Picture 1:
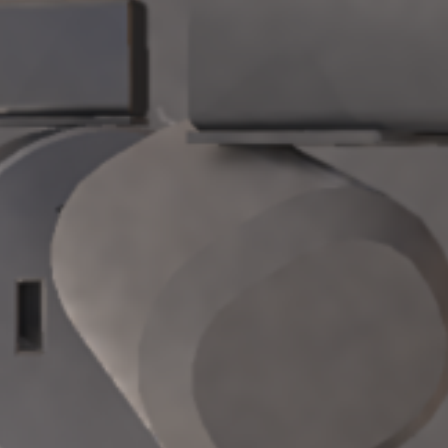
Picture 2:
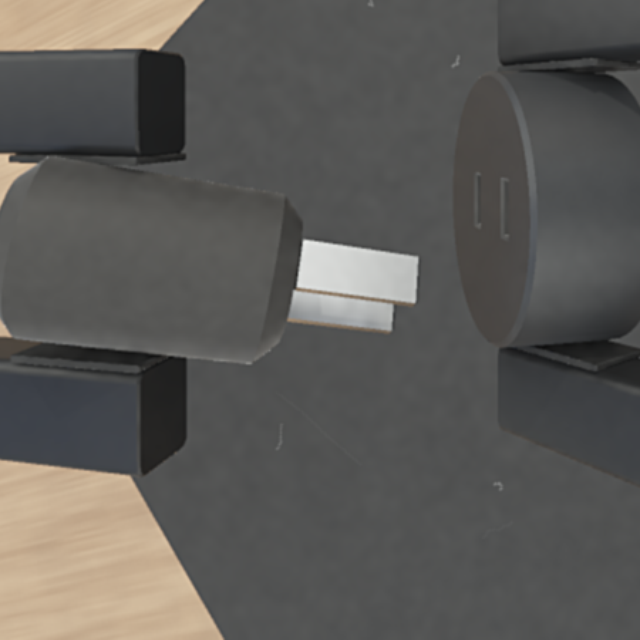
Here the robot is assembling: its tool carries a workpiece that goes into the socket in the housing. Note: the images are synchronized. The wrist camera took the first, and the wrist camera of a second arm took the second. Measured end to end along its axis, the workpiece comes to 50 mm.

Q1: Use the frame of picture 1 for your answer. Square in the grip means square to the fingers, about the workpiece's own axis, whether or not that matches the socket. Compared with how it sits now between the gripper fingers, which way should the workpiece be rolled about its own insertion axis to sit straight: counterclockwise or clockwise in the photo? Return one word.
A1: clockwise
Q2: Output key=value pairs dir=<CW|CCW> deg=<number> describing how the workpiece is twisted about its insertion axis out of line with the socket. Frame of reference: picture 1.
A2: dir=CCW deg=30
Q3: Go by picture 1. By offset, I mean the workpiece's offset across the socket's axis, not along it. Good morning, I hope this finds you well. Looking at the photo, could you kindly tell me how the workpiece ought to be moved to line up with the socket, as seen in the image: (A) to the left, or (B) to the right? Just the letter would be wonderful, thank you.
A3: A
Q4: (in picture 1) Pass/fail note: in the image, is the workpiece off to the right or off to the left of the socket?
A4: Off to the right
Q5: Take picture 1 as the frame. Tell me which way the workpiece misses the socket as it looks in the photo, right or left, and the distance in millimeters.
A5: Right, 1.3 millimeters
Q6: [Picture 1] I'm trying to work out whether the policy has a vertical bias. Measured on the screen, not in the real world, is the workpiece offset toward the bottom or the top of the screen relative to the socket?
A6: Top
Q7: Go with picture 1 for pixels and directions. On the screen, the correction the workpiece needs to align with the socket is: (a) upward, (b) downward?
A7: (b) downward
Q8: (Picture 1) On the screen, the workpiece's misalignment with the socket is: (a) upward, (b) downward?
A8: (a) upward
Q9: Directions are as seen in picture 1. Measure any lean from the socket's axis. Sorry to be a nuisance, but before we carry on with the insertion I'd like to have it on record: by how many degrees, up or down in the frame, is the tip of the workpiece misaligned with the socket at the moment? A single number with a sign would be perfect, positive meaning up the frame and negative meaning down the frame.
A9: +11°
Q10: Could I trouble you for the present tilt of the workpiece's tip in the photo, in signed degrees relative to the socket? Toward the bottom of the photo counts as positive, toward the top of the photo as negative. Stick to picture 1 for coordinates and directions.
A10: -11°
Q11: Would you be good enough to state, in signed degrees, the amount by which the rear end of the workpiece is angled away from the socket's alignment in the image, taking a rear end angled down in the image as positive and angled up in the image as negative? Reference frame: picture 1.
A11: +11°
